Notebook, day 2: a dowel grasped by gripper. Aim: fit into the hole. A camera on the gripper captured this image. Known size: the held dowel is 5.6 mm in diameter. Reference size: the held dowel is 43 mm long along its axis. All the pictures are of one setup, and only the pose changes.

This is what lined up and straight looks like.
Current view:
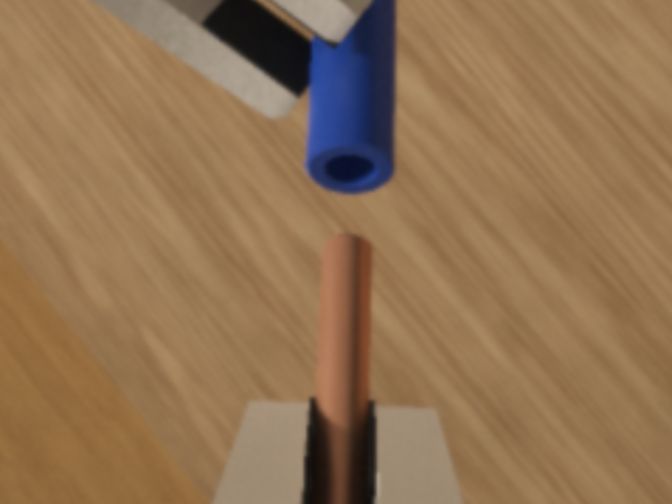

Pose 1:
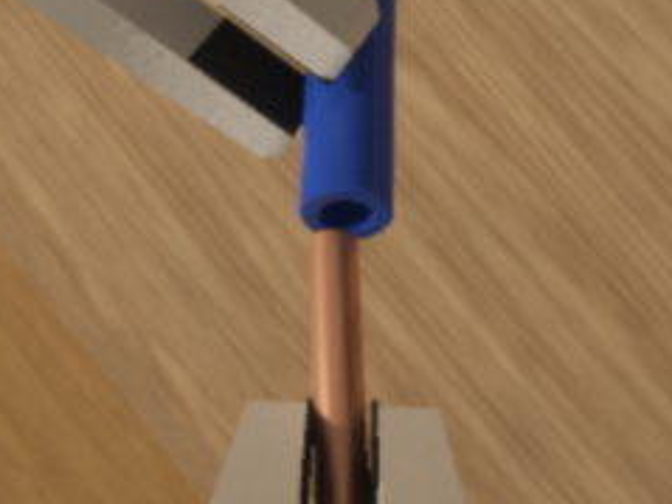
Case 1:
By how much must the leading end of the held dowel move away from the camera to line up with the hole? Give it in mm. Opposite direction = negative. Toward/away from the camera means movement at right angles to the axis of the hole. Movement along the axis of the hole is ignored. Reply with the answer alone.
-3.4
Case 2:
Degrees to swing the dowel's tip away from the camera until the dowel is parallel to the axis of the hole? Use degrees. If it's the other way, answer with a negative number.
5
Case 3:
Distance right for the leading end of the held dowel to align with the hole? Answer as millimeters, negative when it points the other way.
1.4

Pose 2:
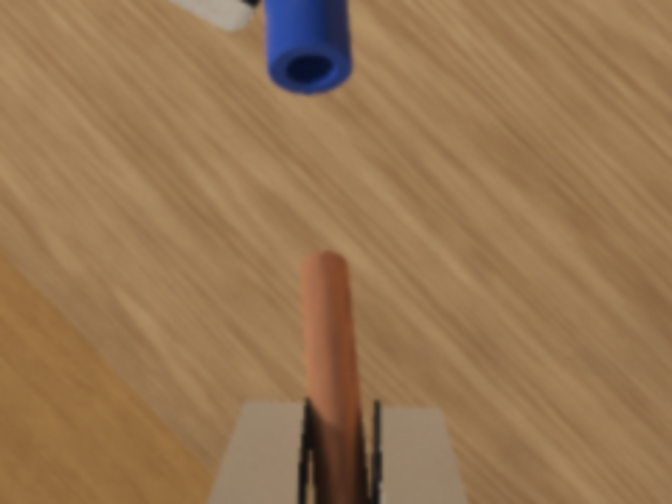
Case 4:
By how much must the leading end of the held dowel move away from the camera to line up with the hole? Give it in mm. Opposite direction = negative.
-6.9
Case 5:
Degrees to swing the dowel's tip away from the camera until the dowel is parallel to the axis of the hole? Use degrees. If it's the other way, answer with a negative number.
-14
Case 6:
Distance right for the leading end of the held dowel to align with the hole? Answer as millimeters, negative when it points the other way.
-0.4

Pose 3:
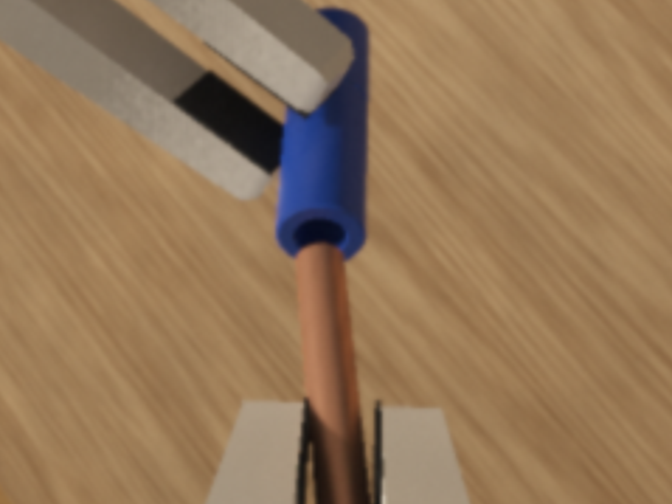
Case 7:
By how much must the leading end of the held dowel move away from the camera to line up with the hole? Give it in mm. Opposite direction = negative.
-1.2
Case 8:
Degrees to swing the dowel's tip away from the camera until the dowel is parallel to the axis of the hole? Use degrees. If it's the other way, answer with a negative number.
3
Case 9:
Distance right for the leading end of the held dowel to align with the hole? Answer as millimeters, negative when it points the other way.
0.0

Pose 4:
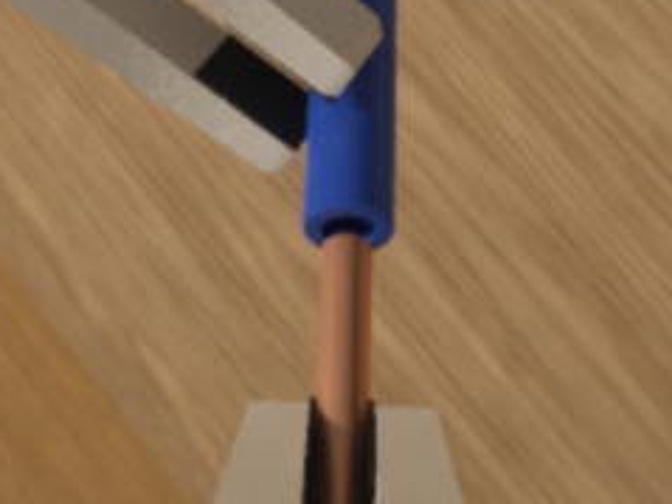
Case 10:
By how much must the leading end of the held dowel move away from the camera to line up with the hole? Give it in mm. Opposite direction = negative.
-1.2
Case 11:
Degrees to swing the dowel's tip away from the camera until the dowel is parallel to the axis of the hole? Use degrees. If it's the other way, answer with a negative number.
0
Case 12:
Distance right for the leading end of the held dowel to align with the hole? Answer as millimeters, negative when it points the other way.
0.0

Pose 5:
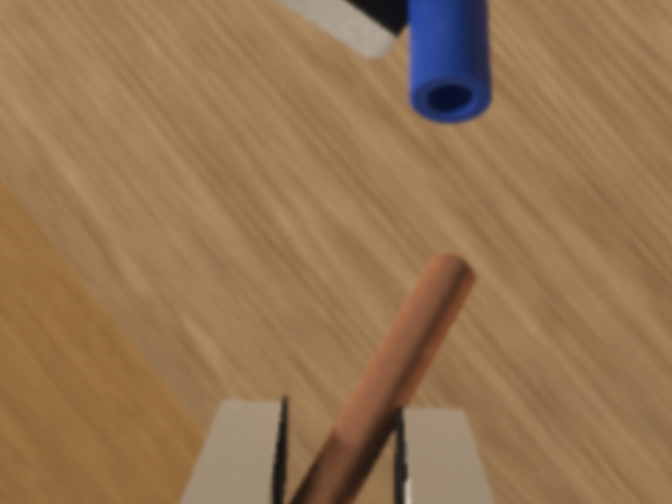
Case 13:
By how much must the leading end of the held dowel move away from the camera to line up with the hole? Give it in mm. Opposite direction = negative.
4.4
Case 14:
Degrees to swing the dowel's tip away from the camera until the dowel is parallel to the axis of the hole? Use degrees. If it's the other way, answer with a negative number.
-4
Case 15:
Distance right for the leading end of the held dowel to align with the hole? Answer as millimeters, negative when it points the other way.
-0.2

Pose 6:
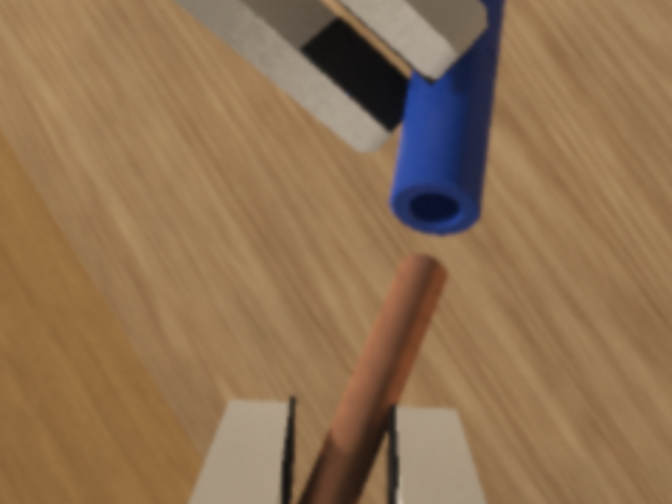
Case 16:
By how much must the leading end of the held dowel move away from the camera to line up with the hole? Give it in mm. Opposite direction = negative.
-3.7
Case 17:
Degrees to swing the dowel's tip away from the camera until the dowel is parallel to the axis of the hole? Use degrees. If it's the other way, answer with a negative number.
-5
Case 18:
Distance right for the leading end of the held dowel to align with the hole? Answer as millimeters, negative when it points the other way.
0.1
